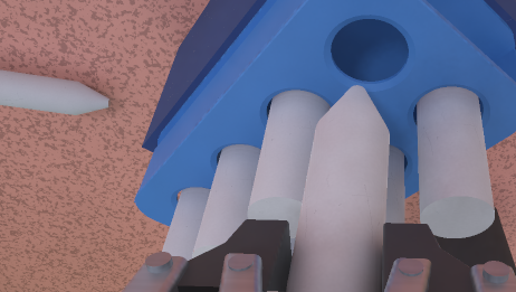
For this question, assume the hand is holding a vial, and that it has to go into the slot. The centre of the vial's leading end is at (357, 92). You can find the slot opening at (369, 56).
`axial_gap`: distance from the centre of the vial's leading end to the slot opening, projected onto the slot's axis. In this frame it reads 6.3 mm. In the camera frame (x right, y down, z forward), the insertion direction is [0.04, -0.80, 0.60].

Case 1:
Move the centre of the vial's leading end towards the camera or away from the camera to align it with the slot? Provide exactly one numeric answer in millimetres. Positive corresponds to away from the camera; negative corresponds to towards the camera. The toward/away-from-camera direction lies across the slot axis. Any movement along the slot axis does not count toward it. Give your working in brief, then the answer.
Leading end at (357, 92), slot at (369, 56)
Gap along the axis ≈ 6.3 mm
Pushed straight in, it lands at (358, 78)
Its miss has a component of 23.0 px away from the camera
Scale that way ≈ 2.72 px/mm
Offset = 23.0 / 2.72 = 8.5 mm
Answer: -8.5
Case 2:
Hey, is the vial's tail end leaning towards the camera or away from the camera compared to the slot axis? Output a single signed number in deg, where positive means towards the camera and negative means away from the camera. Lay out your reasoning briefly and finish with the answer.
If it were straight, the vial would be seen about 41° from end-on
It's seen about 40° from end-on
Its tail end leans 41 - 40 = 1° towards the camera, so its leading end points away from the camera
Answer: +1
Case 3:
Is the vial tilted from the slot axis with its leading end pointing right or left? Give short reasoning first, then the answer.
Leading end at (357, 92)
50 mm back along its center line: (341, 230)
If it were straight, that would be at (347, 233)
The difference has a component of 6.0 px left
At about 4.23 px/mm, that's 6.0 / 4.23 = 1.4 mm
Its tail end leans asin(1.4 / 50) = 2° that way, so its leading end points right
Answer: right
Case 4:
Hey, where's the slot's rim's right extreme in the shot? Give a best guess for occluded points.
(408, 58)
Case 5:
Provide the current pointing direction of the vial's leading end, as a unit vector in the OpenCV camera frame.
[0.07, -0.79, 0.61]
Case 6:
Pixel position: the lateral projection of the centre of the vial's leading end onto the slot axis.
(368, 69)
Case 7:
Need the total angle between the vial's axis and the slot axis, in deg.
2°
